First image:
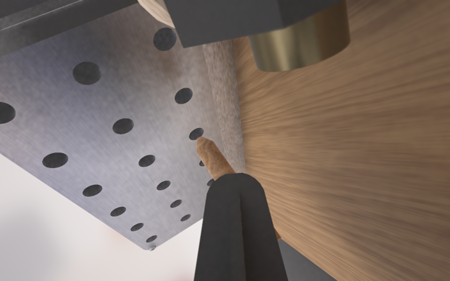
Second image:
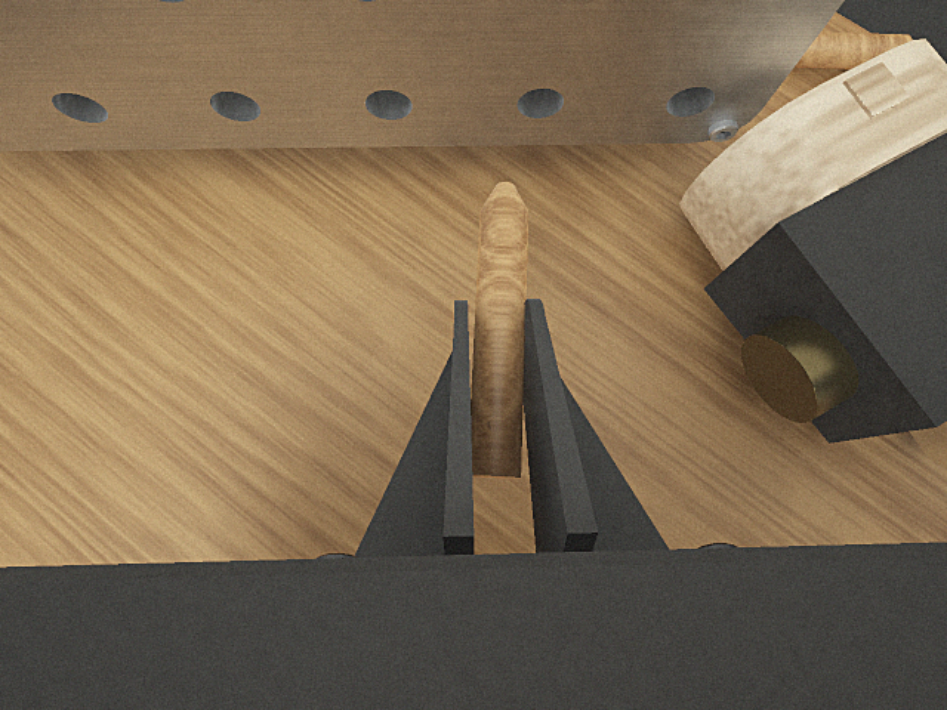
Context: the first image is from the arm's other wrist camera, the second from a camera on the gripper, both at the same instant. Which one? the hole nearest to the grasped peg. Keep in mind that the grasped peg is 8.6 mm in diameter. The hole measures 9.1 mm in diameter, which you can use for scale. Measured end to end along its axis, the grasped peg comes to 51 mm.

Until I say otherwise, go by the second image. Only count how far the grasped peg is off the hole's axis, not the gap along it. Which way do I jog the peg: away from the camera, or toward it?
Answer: away

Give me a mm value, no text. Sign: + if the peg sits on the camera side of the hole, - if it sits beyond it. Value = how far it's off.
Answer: 4.9

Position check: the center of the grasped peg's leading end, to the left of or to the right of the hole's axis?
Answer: Left

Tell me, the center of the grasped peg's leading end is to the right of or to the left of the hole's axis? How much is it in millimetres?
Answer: Left, 7.2 mm

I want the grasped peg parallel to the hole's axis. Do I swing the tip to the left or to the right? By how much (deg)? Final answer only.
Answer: Left, 4 degrees

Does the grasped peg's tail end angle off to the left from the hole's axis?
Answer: Yes
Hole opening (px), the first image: (183, 96)
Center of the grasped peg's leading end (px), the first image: (199, 139)
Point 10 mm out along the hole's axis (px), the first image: (193, 109)
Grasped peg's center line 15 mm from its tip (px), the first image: (217, 165)
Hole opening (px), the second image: (540, 103)
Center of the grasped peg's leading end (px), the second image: (505, 186)
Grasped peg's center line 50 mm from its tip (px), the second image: (494, 467)
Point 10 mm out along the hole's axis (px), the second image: (542, 149)
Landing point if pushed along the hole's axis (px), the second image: (501, 90)
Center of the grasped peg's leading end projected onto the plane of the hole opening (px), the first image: (180, 111)

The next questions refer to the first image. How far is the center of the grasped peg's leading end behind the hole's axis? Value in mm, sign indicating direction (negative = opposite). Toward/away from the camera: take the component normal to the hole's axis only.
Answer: +6.8

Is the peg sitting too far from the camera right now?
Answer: Yes
